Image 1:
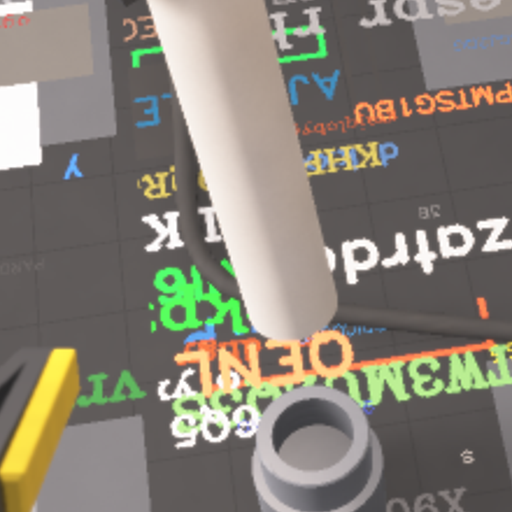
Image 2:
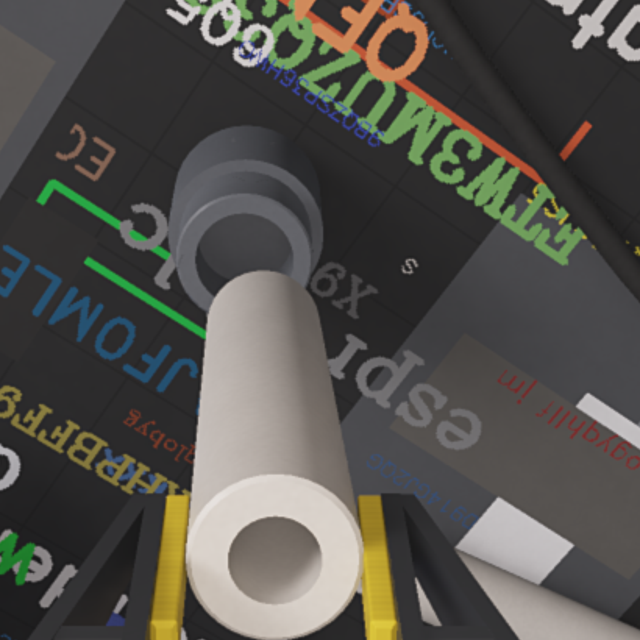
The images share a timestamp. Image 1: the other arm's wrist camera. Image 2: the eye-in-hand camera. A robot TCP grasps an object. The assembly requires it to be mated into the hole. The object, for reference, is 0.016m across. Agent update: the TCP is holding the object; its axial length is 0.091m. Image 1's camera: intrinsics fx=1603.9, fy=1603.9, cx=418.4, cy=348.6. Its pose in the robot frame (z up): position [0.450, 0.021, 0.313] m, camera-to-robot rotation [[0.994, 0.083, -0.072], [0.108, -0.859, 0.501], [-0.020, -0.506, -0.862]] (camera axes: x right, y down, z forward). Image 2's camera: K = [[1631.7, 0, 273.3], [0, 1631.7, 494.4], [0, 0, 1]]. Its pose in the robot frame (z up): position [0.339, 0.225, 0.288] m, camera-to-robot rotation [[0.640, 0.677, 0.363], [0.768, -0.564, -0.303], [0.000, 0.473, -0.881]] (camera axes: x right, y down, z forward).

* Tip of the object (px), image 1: (293,305)
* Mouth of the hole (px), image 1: (312,434)
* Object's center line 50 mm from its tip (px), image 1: (234,100)
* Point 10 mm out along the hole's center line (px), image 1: (308,410)
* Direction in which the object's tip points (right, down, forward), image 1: [0.12, 0.61, 0.79]
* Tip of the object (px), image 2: (263,326)
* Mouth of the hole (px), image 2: (244,260)
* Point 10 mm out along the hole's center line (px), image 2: (243,282)
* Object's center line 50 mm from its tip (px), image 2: (268,428)
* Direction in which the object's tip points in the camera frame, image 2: [-0.02, -0.33, 0.94]
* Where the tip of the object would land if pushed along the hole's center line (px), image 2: (264,235)
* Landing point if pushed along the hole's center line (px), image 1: (310,409)
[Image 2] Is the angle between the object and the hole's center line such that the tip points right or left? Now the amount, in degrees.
Left, 1 degree
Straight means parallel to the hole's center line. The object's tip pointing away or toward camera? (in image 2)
away
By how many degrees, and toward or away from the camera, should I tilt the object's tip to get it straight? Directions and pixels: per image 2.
9 degrees, toward the camera.
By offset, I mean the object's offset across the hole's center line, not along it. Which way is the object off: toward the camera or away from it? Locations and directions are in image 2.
Toward the camera, 4.5 mm.
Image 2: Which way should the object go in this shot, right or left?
It should go left.
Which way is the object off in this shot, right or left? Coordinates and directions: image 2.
It's off to the right.
